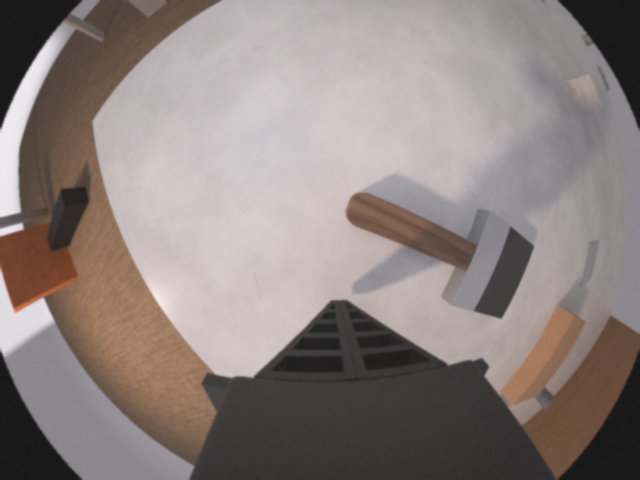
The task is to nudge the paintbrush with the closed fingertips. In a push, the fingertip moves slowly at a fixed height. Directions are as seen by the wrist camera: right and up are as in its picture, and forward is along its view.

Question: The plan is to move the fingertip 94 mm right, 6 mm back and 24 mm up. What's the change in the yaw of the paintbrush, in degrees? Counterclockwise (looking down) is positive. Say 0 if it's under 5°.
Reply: 0

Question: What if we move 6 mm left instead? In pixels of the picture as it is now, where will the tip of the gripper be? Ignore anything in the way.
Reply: (328, 305)

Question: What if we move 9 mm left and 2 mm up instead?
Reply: (323, 302)

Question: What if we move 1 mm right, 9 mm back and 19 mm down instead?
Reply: (341, 339)
